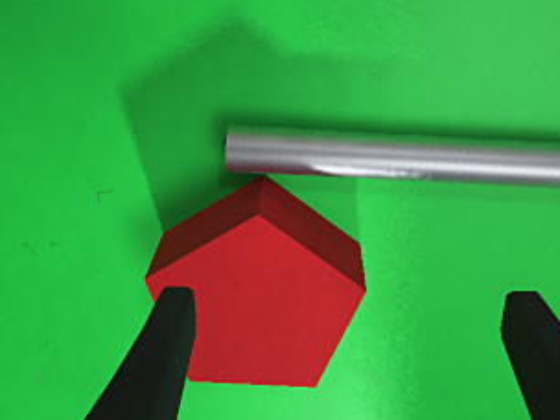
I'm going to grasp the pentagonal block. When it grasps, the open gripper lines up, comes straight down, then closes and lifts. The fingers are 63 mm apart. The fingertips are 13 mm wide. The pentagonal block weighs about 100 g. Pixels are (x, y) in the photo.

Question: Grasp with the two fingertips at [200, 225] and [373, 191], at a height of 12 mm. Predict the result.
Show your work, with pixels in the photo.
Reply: Way in: a finger hits the pentagonal block at [180, 266].
Answer: A finger hits the pentagonal block on the way in.
